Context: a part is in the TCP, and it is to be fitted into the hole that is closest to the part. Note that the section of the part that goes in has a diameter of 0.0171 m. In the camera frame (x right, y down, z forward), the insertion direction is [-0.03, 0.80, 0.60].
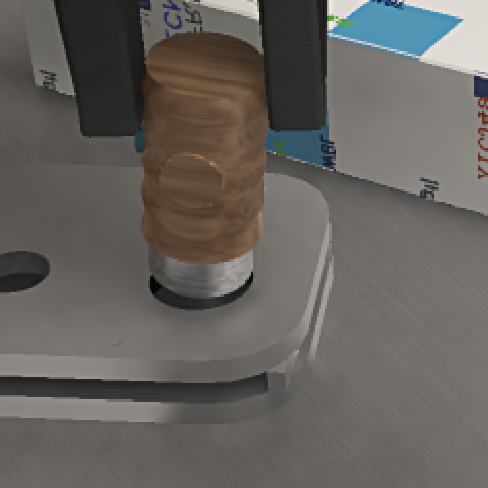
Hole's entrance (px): (201,279)
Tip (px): (201,265)
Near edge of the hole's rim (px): (205,309)
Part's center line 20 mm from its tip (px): (203,170)
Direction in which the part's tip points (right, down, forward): [-0.17, 0.74, 0.65]
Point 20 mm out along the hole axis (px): (188,178)
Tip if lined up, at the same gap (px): (199,263)
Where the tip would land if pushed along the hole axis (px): (203,281)
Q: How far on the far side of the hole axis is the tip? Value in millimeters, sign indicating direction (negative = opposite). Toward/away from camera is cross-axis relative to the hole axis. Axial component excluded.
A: -0.7
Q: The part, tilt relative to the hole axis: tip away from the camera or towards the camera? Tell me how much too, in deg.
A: 6° away
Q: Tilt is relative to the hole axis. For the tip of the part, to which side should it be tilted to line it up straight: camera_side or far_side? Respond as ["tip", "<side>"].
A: ["tip", "camera_side"]
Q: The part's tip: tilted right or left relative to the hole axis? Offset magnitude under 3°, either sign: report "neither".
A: Left
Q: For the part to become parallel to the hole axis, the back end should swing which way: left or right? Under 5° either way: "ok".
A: Left
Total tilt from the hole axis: 9°
